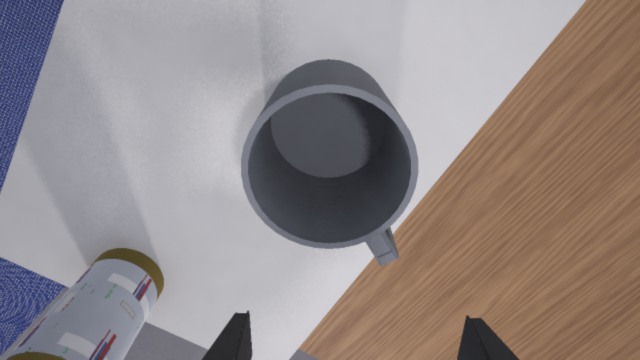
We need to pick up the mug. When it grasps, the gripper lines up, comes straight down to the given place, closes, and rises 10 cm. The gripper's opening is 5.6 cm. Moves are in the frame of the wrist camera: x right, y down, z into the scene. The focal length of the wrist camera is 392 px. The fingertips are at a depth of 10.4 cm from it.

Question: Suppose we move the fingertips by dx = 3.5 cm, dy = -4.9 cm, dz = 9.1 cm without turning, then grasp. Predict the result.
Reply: It's held firmly, and lifts cleanly.

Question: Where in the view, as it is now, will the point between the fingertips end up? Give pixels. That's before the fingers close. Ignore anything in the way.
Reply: (409, 165)

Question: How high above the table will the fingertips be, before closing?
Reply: 7.8 cm
